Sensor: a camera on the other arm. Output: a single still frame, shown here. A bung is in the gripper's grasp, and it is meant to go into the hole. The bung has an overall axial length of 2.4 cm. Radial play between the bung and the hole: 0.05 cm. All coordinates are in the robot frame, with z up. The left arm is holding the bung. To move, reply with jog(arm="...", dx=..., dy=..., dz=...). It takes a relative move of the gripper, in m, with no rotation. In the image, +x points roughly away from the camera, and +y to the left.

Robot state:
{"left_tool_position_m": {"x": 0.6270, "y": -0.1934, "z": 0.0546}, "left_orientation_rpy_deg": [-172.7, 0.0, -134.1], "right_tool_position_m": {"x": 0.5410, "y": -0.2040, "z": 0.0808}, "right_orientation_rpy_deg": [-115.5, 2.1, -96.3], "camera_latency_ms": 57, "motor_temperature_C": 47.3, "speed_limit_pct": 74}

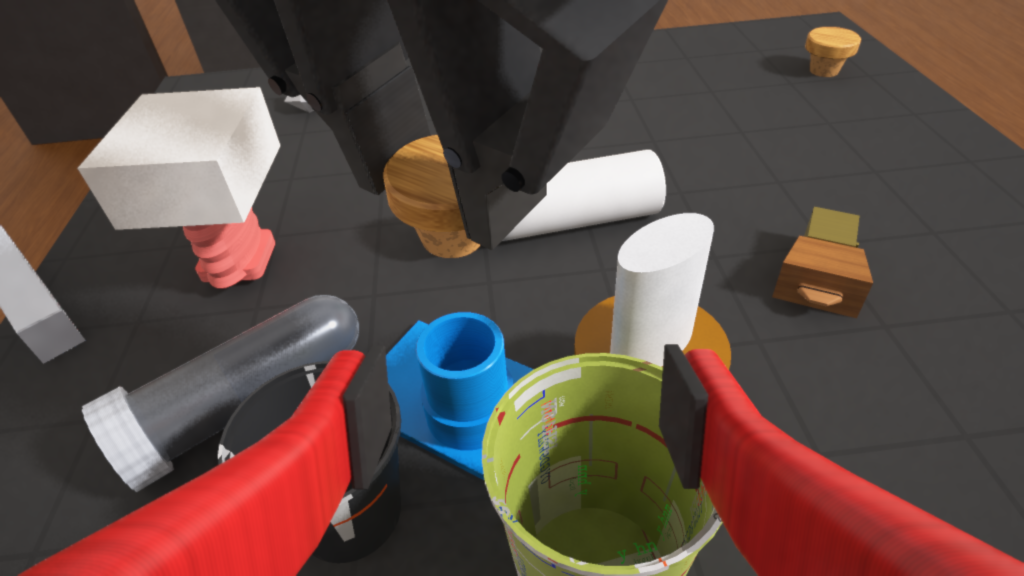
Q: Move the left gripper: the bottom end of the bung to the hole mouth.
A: jog(arm="left", dx=-0.0003, dy=0.0030, dz=-0.0438)

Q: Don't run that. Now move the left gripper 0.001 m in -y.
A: jog(arm="left", dx=0.0000, dy=-0.0010, dz=0.0000)
